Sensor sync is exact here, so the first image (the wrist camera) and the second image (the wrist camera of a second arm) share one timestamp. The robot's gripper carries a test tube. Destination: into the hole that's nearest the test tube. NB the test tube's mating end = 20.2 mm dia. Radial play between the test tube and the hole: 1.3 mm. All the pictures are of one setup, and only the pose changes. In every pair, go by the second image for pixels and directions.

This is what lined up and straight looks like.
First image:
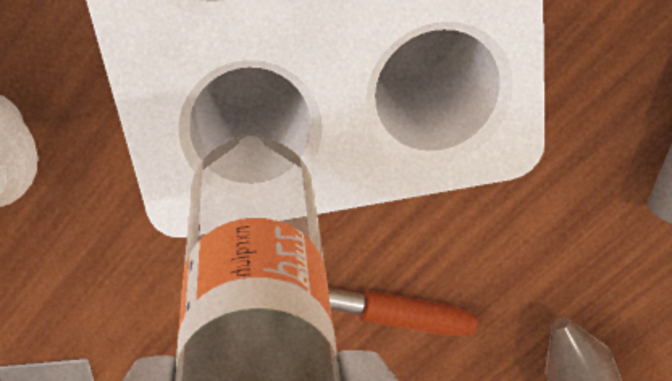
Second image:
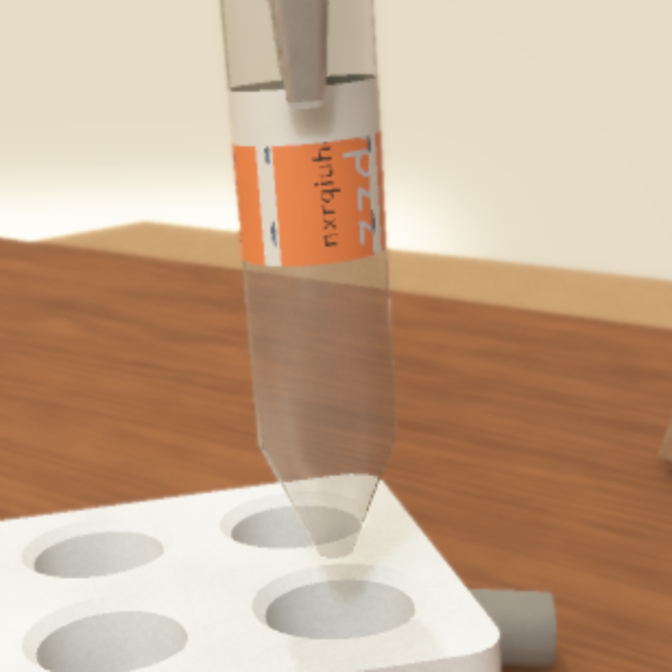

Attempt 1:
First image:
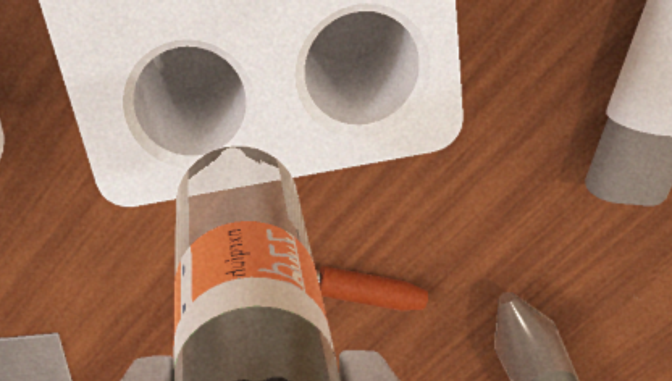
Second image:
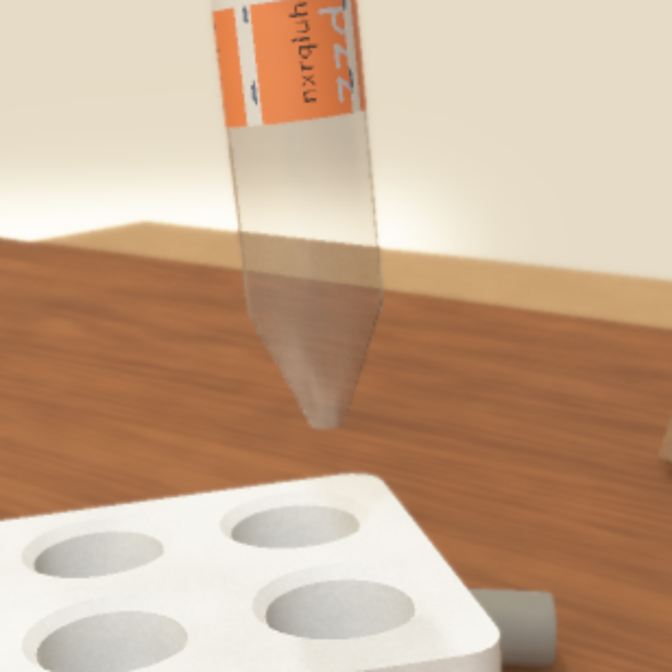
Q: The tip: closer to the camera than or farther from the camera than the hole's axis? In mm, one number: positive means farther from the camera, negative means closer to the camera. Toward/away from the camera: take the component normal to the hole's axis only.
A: 9
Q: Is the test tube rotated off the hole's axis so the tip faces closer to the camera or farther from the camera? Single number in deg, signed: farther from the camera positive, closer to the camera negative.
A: -2.6
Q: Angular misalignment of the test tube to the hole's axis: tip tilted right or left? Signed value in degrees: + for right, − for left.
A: 1.9
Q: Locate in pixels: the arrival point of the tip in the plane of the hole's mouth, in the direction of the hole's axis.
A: x=338, y=575
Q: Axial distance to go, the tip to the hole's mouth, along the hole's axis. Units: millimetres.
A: 25 mm

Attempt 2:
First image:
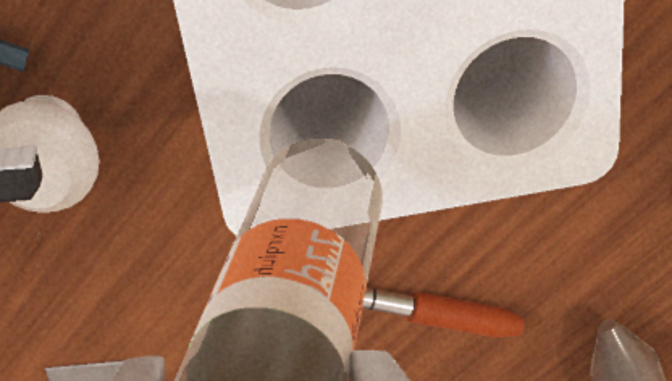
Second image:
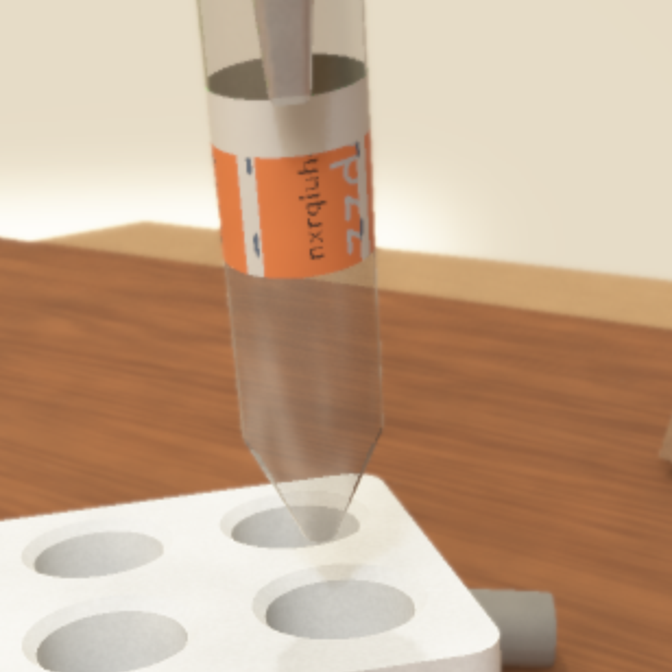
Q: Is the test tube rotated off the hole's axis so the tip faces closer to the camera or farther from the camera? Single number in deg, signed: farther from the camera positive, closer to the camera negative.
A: 11.8
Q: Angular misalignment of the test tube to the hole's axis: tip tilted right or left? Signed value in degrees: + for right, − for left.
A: 0.0
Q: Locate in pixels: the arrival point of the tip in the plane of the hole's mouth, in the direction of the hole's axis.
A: x=325, y=600
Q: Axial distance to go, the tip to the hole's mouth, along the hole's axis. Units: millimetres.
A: 11 mm
